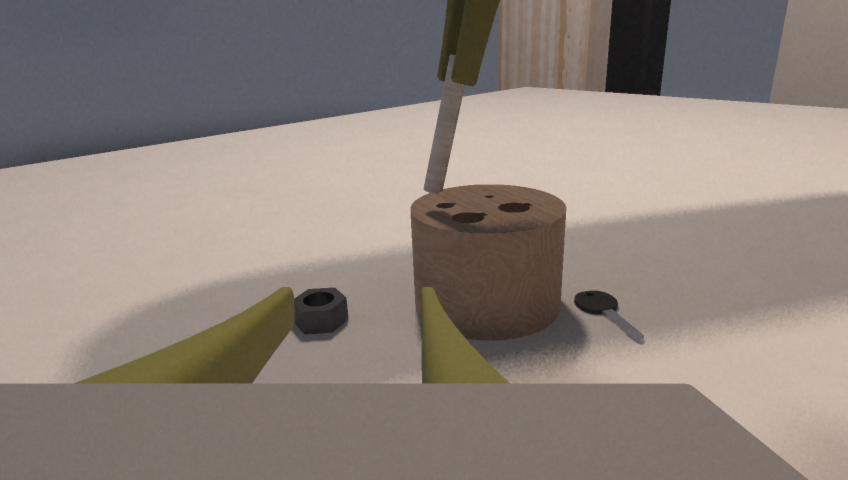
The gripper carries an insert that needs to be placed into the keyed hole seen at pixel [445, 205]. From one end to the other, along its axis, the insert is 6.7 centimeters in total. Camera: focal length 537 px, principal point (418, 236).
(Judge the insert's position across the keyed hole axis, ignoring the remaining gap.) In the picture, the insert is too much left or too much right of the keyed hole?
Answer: Too much left
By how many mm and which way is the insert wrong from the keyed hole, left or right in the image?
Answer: 6.9 mm left
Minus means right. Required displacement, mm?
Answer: -6.9 mm
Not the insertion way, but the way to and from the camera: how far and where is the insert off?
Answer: 6.8 mm too close to the camera
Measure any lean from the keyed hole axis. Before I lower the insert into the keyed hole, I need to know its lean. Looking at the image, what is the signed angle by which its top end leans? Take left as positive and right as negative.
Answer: -13°
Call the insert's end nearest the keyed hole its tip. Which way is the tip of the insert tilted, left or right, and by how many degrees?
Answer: Left, 13 degrees
